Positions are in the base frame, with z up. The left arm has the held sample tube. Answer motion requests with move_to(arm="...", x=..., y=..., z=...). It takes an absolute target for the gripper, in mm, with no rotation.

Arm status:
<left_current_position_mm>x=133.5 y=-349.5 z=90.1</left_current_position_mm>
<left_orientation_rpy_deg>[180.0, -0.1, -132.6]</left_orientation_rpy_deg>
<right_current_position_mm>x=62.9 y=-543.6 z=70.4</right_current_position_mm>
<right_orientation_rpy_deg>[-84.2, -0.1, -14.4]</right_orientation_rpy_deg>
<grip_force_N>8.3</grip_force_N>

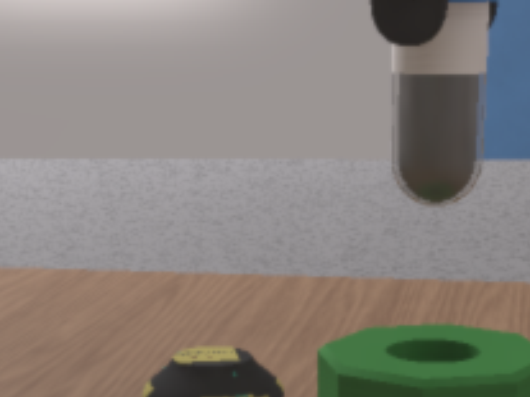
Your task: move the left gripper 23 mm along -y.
move_to(arm="left", x=133.5, y=-372.5, z=90.1)
